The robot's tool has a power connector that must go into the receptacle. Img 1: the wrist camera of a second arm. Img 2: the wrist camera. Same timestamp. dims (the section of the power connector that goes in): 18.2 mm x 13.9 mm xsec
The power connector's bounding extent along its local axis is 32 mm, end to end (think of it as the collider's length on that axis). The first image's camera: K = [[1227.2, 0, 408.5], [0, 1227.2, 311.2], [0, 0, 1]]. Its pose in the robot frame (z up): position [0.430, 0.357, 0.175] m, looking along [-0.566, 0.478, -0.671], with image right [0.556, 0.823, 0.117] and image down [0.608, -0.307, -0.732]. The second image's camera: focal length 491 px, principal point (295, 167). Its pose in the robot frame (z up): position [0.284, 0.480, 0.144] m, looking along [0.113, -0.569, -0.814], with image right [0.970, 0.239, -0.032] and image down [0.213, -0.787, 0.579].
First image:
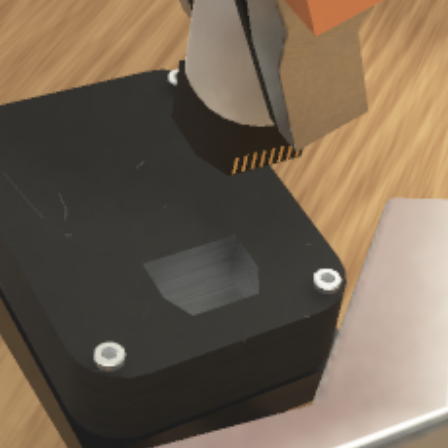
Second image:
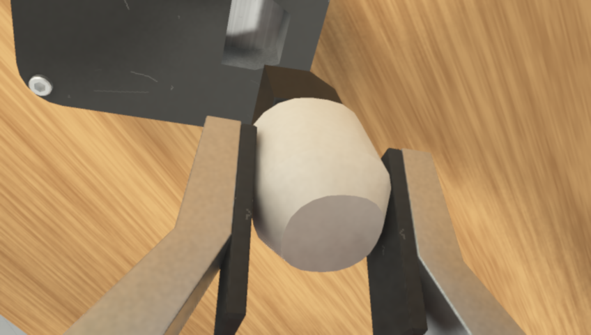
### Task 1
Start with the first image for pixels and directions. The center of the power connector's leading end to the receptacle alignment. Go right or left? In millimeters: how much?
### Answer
left, 3.3 mm

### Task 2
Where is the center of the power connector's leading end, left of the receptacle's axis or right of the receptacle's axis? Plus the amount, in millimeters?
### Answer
right, 3.3 mm
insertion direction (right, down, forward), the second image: [-0.10, -0.60, 0.79]

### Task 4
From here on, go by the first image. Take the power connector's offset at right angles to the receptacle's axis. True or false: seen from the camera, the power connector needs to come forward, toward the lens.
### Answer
False

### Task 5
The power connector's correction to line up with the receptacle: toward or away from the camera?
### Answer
Away
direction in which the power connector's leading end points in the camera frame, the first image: [-0.25, 0.59, 0.77]
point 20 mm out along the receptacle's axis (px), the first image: (216, 197)

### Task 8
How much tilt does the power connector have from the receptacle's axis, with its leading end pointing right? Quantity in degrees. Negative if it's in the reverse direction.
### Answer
-3

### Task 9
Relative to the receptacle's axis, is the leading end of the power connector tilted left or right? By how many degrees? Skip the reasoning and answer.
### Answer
left, 3°
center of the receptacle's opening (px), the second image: (256, 34)
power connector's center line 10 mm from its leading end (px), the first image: (254, 89)
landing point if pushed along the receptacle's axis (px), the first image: (224, 293)
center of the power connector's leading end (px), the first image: (244, 135)
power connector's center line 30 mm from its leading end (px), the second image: (328, 224)
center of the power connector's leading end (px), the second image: (290, 113)
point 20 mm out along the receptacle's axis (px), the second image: (259, 71)
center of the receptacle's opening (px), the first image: (208, 276)
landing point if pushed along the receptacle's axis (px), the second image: (276, 35)
